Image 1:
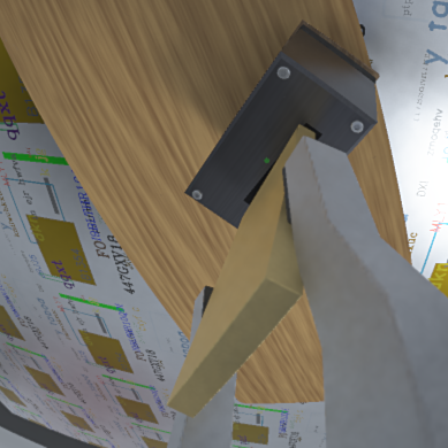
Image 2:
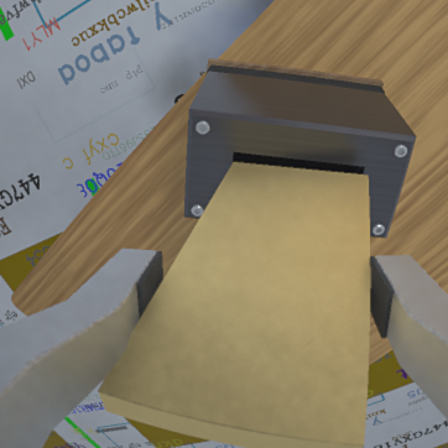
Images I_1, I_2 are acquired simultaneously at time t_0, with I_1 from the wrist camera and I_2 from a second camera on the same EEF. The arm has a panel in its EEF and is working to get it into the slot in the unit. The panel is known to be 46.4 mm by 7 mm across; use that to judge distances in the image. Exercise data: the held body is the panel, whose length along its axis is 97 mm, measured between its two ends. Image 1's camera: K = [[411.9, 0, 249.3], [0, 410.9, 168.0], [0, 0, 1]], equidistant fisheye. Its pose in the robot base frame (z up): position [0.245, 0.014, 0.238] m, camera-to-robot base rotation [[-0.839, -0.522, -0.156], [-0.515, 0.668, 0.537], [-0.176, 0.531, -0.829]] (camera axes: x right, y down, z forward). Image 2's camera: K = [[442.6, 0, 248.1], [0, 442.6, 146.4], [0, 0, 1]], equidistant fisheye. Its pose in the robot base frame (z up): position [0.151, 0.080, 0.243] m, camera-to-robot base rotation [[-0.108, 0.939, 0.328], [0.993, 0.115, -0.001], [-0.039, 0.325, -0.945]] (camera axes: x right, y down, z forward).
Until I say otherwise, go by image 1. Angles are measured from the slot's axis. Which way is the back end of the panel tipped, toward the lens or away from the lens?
Toward the lens
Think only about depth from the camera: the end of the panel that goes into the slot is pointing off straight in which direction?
Away from the camera
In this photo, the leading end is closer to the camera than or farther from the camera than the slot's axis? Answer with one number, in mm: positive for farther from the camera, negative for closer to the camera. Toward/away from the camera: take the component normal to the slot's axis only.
0
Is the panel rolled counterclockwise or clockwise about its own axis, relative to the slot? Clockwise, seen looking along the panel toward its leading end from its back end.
counterclockwise
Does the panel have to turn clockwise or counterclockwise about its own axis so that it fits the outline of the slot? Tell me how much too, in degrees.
clockwise, 6.0°
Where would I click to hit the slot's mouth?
(280, 169)
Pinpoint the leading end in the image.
(277, 177)
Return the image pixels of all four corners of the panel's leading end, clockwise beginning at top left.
(299, 123), (315, 133), (257, 224), (242, 216)
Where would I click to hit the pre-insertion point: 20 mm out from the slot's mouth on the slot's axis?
(269, 195)
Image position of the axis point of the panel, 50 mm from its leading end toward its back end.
(258, 241)
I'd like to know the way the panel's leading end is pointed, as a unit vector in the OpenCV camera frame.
[0.17, -0.35, 0.92]
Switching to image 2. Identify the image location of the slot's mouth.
(298, 169)
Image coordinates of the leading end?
(299, 177)
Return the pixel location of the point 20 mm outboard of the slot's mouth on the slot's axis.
(301, 198)
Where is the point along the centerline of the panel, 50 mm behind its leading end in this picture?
(274, 269)
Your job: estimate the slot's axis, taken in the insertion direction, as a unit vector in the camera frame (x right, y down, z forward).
[0.05, -0.41, 0.91]
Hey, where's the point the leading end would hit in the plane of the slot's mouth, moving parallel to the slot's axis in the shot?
(298, 169)
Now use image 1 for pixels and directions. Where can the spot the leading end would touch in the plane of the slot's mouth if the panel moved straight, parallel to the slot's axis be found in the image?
(280, 169)
